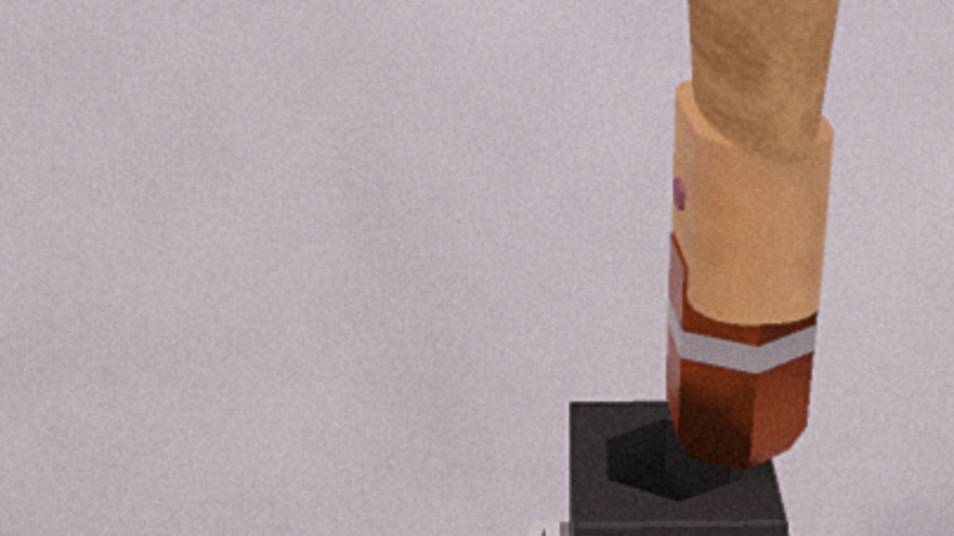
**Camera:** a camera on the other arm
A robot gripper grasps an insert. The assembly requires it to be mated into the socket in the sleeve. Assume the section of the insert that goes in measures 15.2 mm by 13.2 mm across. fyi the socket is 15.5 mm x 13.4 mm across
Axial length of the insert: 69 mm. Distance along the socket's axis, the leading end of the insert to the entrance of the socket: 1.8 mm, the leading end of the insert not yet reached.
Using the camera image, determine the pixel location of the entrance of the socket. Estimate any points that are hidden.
(672, 456)
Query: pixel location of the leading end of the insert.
(733, 437)
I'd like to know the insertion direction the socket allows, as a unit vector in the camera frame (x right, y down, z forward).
[0.00, 0.81, 0.58]
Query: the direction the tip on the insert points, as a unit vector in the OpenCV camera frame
[0.01, 0.81, 0.58]
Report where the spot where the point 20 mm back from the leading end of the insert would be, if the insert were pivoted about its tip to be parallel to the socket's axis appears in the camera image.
(746, 261)
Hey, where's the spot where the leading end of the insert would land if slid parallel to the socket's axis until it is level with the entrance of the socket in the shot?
(732, 452)
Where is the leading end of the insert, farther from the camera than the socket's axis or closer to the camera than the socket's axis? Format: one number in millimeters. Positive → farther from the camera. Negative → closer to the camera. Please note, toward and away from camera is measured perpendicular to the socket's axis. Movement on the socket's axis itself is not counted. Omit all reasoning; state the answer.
1.5
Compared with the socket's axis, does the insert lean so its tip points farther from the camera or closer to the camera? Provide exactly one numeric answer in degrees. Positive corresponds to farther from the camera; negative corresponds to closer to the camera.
0
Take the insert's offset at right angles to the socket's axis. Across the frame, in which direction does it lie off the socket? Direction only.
right
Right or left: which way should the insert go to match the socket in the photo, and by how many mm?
Left, 6.1 mm
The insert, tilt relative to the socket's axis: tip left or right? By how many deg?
1 deg right
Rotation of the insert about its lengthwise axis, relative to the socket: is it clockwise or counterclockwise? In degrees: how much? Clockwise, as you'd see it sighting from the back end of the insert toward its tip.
5 deg counterclockwise
